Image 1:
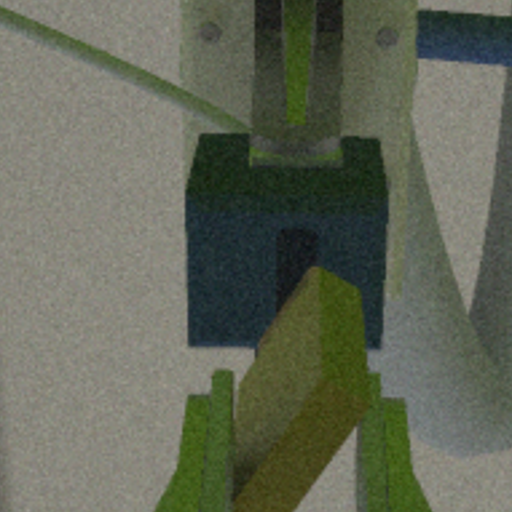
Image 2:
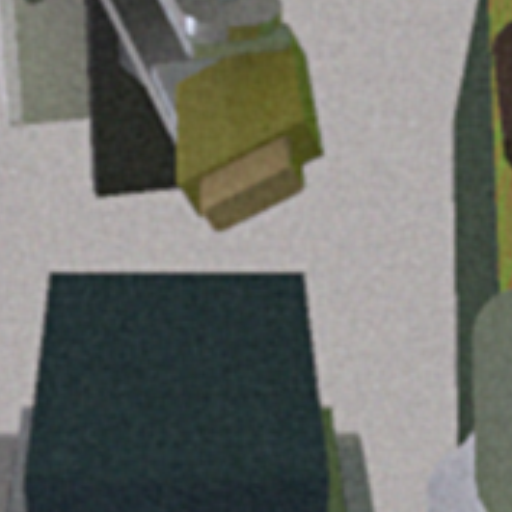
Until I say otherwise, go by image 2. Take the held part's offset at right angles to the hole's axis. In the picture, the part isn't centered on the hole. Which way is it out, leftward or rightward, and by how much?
Rightward, 9.4 mm
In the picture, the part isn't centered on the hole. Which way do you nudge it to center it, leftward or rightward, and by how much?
Leftward, 9.4 mm
